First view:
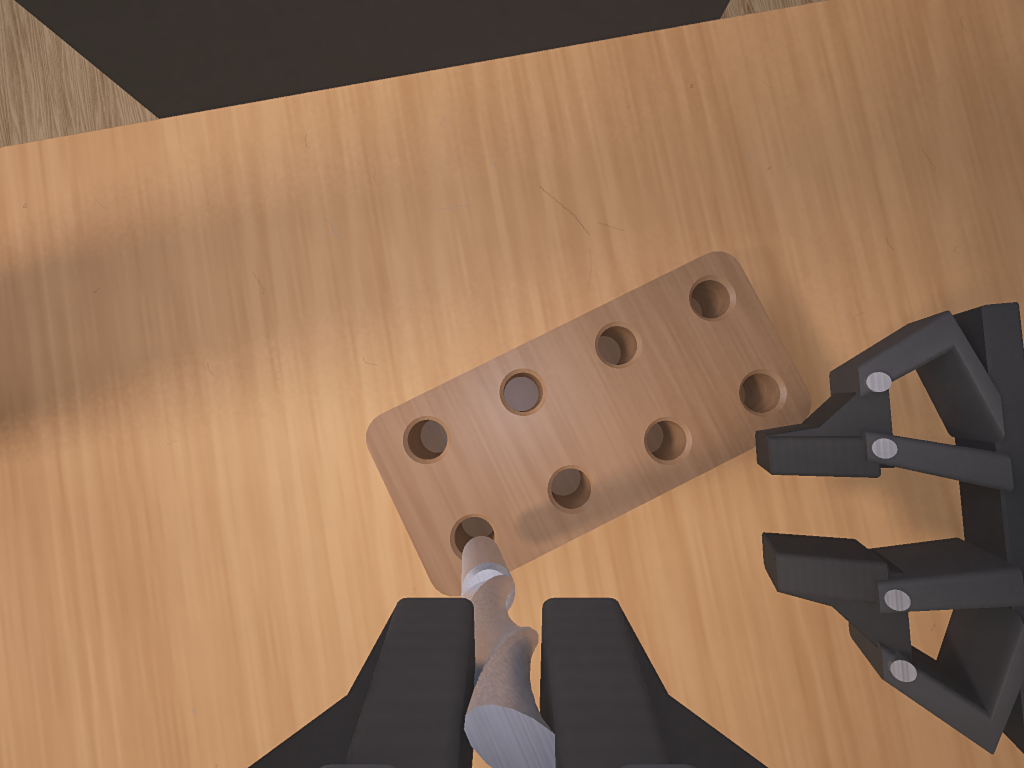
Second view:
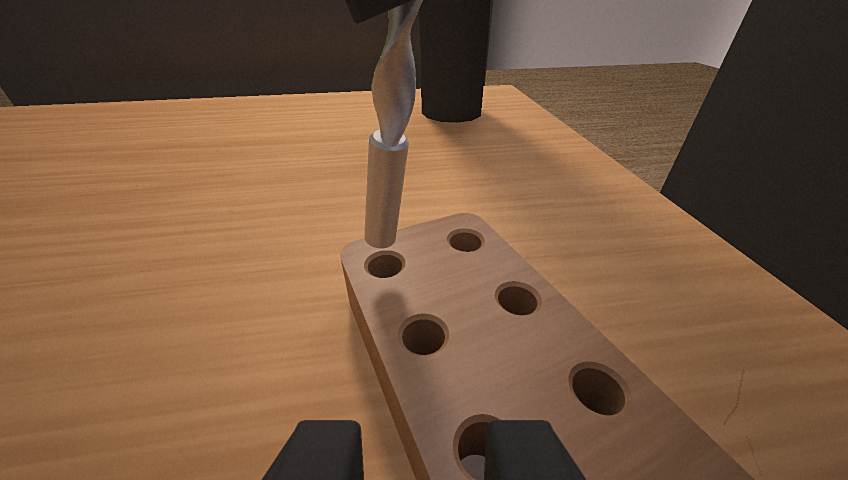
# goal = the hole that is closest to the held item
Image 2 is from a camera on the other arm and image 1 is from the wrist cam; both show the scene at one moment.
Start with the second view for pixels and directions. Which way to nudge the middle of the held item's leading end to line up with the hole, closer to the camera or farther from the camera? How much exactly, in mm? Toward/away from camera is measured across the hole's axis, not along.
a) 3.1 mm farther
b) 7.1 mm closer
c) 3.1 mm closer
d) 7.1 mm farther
a
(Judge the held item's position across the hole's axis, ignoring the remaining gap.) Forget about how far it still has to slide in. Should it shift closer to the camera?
No
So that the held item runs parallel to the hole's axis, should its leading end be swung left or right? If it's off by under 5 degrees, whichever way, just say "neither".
Right
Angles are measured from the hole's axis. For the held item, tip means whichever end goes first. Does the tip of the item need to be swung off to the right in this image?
Yes.
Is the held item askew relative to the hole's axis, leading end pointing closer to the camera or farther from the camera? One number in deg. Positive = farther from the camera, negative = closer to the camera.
+8
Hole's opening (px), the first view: (474, 538)
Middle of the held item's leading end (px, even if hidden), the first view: (481, 555)
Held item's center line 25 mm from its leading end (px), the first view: (485, 574)
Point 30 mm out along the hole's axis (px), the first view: (465, 574)
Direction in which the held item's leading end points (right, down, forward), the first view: [-0.10, 0.22, 0.97]
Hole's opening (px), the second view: (384, 263)
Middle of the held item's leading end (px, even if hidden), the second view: (379, 239)
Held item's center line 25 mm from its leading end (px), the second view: (385, 182)
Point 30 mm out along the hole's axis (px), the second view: (378, 198)
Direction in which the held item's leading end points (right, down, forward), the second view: [-0.15, 0.71, 0.69]
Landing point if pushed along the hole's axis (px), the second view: (382, 269)
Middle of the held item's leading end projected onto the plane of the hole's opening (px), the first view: (483, 539)
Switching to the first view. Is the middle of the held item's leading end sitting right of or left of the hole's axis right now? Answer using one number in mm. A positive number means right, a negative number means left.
+3.3
